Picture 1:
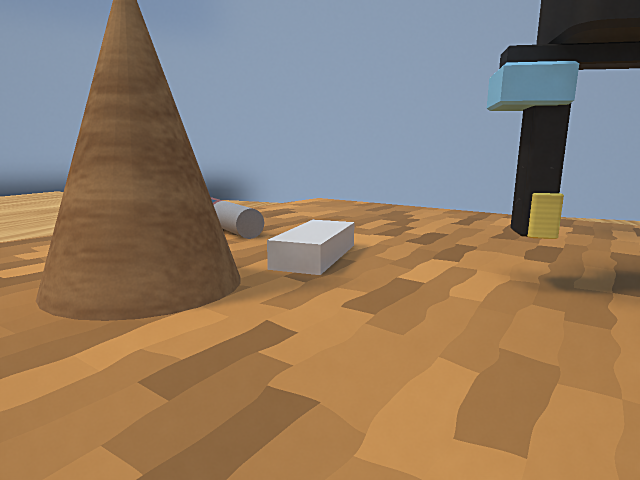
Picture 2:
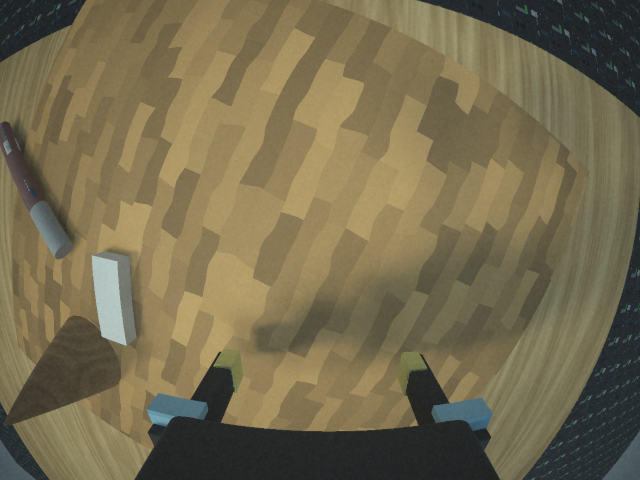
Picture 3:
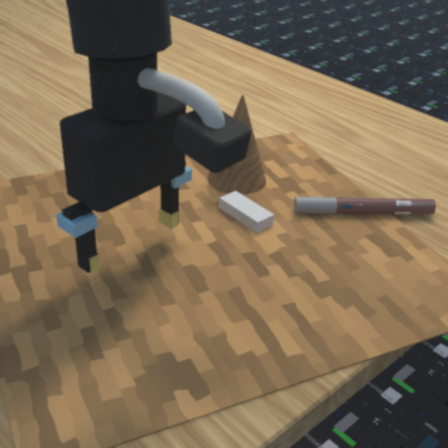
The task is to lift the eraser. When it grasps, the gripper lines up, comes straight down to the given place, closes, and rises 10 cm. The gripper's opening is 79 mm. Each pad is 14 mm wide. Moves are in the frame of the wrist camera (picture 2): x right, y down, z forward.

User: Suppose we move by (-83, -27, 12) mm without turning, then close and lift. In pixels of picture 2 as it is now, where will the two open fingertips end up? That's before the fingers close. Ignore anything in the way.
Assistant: (120, 298) and (237, 309)

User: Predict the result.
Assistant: A finger hits the eraser on the way in.

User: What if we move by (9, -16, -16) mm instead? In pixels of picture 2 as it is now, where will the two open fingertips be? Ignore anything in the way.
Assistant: (249, 347) and (429, 346)
